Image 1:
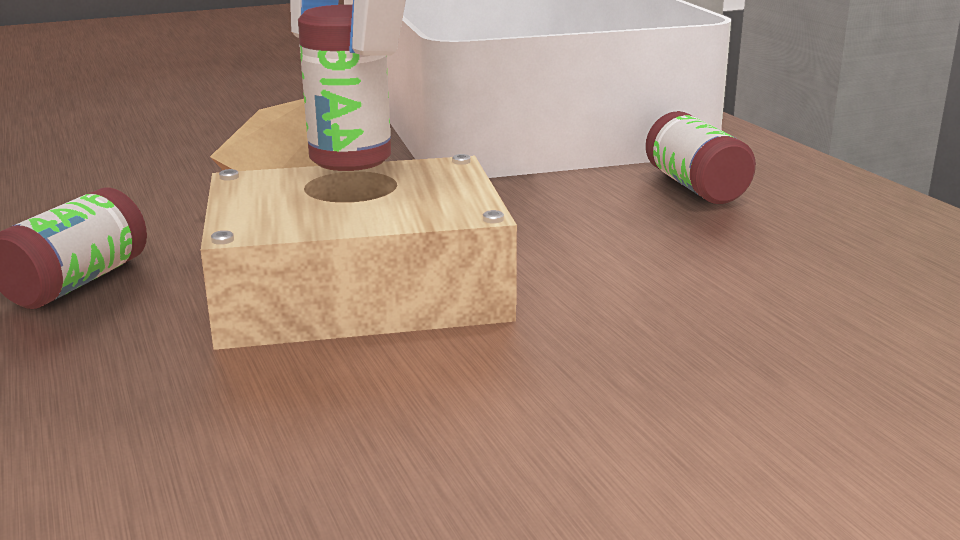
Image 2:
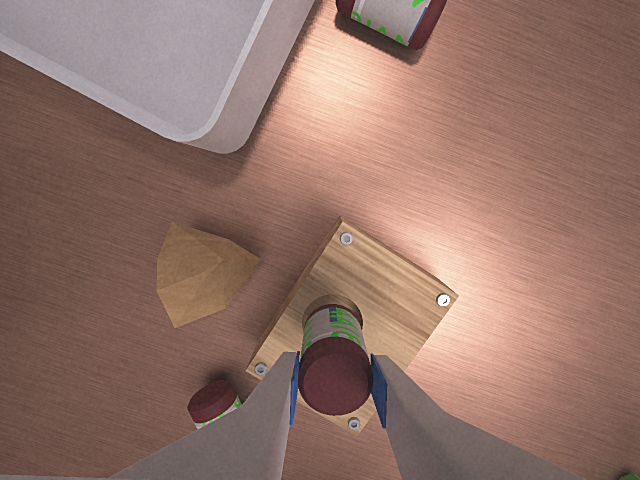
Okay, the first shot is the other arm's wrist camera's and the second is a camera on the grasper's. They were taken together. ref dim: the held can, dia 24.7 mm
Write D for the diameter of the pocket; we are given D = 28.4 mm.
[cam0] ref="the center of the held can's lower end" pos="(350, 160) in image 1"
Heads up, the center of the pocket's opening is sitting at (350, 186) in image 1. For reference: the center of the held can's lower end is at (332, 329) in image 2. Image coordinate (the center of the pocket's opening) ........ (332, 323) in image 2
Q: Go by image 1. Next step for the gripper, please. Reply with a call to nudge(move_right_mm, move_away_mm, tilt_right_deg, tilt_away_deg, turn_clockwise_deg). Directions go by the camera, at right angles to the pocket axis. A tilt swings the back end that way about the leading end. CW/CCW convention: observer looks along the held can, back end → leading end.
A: nudge(-0.4, -0.7, 0, 0, 0)
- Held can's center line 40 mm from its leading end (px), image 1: (342, 26)
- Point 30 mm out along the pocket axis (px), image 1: (344, 89)
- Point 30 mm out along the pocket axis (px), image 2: (334, 353)
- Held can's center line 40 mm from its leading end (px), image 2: (335, 377)
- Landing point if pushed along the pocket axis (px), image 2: (331, 322)
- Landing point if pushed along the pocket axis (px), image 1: (352, 185)

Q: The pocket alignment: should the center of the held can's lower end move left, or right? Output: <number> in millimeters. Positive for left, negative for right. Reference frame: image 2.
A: 0
